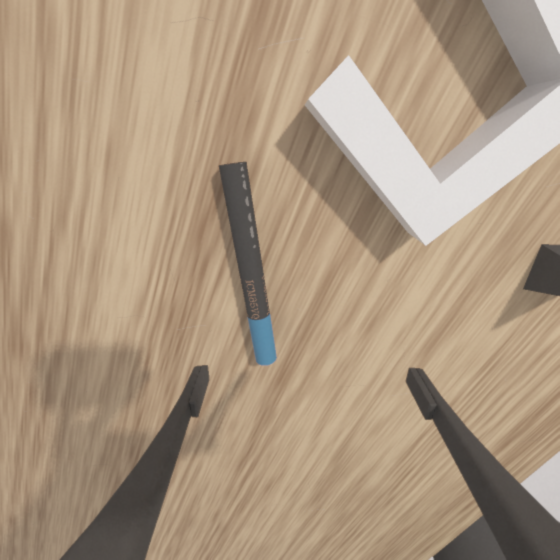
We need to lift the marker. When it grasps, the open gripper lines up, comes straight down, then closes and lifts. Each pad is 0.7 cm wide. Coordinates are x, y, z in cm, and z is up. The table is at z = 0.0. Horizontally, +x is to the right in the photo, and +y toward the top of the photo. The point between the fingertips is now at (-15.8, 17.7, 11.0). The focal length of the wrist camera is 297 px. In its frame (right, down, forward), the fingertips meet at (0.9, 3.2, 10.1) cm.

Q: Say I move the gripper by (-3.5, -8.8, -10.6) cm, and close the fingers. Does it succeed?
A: No
